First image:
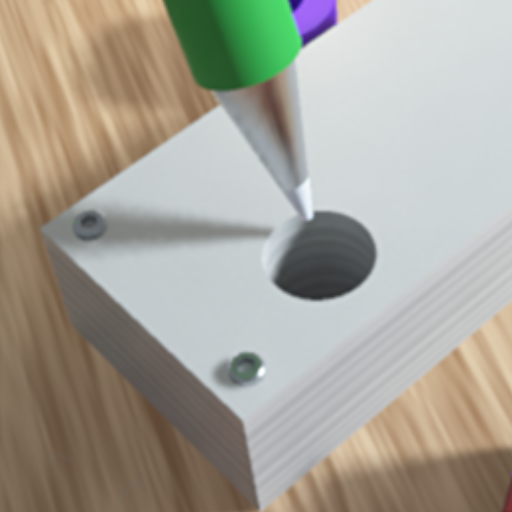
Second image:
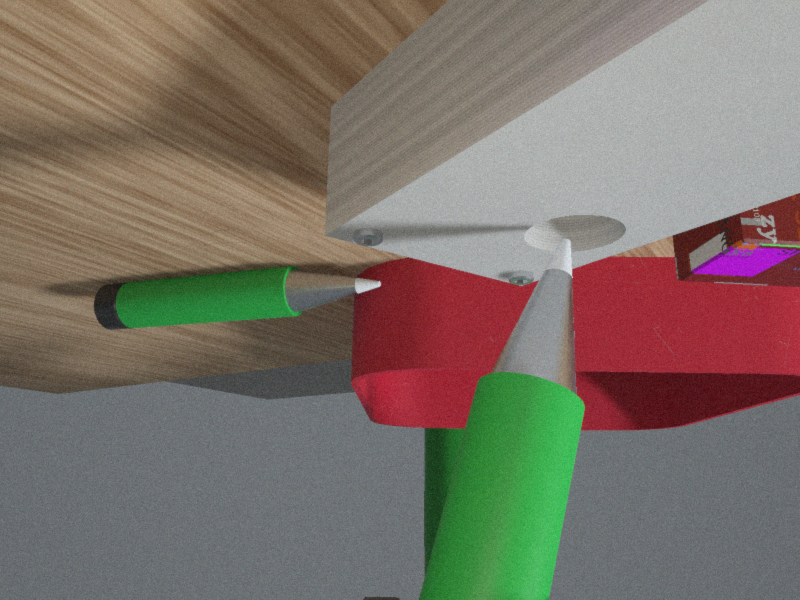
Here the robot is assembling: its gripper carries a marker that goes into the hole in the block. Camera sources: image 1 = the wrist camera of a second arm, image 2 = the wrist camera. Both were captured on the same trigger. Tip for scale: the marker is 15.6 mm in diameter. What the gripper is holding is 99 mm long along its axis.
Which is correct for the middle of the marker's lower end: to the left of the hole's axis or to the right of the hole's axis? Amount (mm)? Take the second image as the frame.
1 mm left
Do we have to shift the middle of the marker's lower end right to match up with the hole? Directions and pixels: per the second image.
yes
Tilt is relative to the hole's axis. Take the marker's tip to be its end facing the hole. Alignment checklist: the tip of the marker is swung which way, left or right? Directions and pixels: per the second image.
right
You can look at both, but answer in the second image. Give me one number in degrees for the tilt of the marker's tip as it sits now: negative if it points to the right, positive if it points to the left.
-13°
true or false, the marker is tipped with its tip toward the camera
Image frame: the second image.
false
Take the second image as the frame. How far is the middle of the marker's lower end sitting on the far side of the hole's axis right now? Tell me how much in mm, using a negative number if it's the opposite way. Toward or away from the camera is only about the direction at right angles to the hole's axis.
-5
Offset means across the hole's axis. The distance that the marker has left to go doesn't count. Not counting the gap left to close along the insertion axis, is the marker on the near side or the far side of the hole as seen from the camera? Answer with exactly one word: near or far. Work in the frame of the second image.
near
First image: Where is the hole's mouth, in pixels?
(319, 254)
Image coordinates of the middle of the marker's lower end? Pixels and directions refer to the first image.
(307, 217)
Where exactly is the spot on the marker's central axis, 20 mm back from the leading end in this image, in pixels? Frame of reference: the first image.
(264, 106)
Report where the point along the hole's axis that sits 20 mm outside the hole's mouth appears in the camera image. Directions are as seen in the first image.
(310, 163)
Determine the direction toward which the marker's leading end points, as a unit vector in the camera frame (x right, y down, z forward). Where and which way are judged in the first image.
[0.30, 0.79, 0.54]
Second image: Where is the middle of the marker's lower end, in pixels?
(565, 241)
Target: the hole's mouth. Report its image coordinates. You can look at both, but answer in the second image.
(574, 234)
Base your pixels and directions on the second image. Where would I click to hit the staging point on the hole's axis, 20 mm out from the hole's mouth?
(581, 349)
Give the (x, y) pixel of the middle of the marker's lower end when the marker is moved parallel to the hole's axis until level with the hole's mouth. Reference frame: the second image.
(564, 224)
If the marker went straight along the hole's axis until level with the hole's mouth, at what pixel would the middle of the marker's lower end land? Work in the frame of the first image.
(308, 230)
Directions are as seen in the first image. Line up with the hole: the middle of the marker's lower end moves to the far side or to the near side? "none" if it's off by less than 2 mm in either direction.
near side
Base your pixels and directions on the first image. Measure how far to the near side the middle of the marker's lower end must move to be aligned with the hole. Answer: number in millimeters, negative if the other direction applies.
5
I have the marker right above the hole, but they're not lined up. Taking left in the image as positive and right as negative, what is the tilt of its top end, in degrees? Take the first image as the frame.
12°
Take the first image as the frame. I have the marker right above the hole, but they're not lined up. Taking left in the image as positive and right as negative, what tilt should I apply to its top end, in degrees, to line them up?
-12°
